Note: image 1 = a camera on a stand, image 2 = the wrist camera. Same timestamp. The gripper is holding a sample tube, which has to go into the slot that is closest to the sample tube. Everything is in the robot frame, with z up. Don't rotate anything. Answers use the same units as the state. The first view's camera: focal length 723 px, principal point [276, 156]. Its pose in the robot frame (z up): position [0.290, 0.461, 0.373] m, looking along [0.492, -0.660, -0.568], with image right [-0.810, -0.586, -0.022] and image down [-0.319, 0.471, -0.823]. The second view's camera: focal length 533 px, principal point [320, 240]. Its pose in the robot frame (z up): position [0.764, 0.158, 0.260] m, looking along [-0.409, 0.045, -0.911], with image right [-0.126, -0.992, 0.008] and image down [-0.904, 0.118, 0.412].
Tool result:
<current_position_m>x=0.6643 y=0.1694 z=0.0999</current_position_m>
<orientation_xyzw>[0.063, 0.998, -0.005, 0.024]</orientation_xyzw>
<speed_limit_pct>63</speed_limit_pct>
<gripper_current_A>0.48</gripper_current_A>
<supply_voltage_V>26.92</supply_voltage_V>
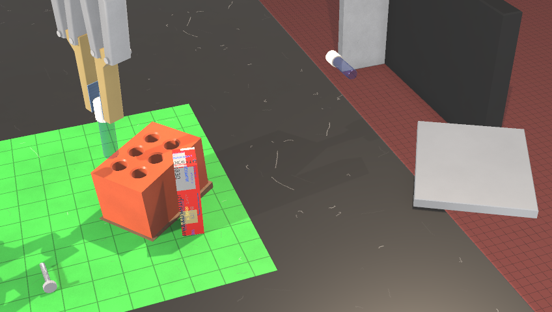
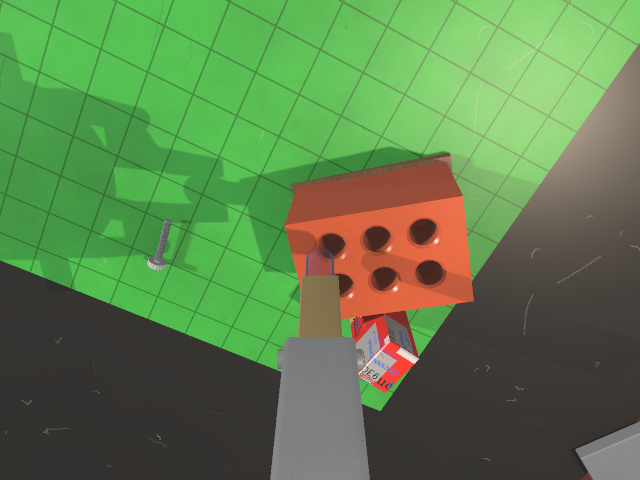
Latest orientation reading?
[0.063, 0.998, -0.005, 0.024]
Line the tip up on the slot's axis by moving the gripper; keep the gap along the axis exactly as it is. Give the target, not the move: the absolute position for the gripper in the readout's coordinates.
x=0.6629 y=0.1653 z=0.1002
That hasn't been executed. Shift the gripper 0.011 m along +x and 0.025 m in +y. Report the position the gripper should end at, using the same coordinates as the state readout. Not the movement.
x=0.6753 y=0.1944 z=0.0999
